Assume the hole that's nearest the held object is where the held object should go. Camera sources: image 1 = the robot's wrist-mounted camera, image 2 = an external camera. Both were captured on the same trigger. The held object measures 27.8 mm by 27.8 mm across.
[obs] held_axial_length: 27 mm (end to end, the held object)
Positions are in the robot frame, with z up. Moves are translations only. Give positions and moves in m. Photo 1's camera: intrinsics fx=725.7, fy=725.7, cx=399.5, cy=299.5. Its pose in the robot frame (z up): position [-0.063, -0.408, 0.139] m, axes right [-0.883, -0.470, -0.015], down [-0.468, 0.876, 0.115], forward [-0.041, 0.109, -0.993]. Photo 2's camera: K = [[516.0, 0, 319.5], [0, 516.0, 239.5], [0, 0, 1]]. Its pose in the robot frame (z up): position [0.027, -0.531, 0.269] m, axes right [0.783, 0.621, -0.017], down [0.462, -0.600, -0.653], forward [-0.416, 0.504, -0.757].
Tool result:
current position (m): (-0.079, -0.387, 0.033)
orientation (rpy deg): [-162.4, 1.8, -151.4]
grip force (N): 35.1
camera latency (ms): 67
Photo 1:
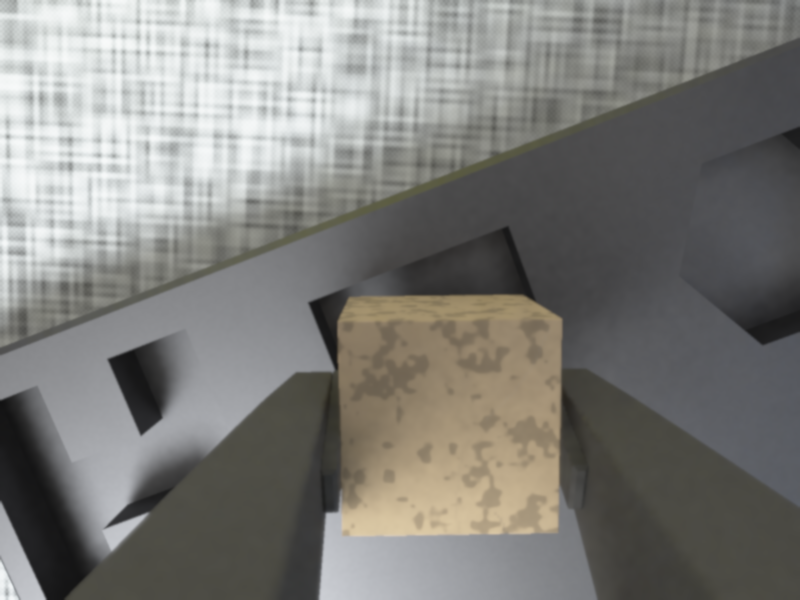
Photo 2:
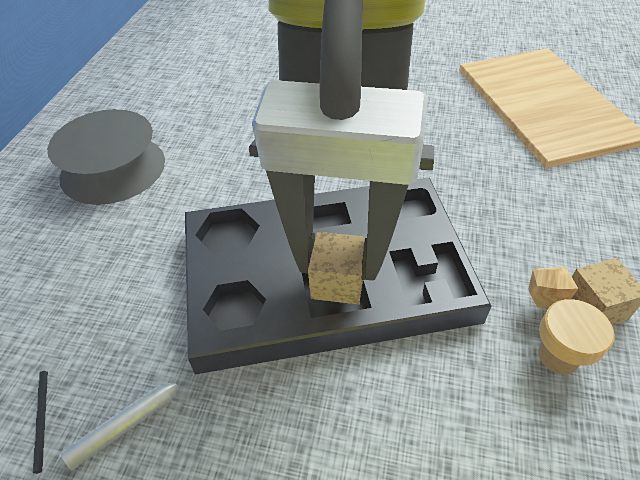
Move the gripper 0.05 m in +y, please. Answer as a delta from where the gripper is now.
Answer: (0.000, 0.050, 0.000)
